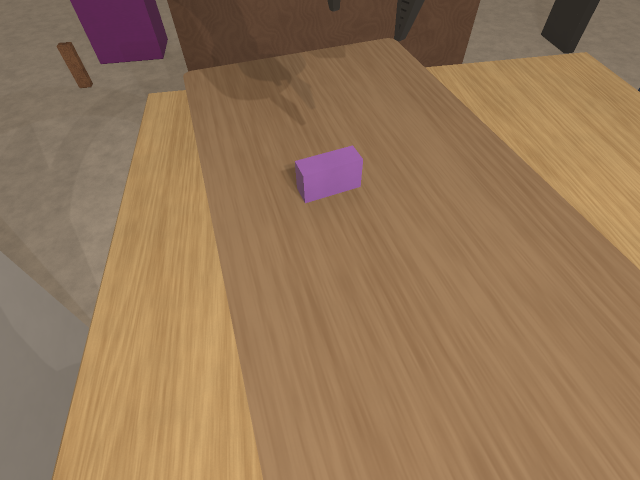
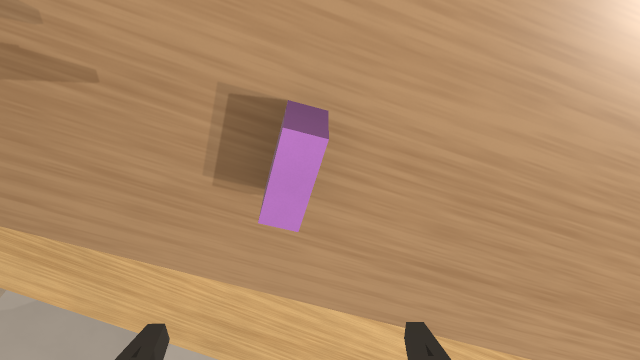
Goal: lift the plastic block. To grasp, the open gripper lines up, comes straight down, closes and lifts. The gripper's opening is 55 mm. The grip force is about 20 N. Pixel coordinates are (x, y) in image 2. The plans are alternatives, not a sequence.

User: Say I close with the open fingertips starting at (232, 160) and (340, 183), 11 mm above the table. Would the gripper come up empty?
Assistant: No

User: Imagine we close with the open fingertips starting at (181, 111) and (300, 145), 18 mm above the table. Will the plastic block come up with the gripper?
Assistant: No.

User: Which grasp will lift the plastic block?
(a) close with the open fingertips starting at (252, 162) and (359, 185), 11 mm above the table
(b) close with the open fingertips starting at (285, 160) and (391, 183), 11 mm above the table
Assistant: (a)

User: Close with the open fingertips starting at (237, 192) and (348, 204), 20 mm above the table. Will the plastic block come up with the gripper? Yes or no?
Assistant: Yes

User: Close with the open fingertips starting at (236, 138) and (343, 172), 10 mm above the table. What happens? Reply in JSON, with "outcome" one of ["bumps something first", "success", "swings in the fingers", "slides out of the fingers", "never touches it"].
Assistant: {"outcome": "success"}

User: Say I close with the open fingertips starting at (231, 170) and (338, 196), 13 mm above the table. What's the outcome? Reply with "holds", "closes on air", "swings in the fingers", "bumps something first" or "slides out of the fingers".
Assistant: holds

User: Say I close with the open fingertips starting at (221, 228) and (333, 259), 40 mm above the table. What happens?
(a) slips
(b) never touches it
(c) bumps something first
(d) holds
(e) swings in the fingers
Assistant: b
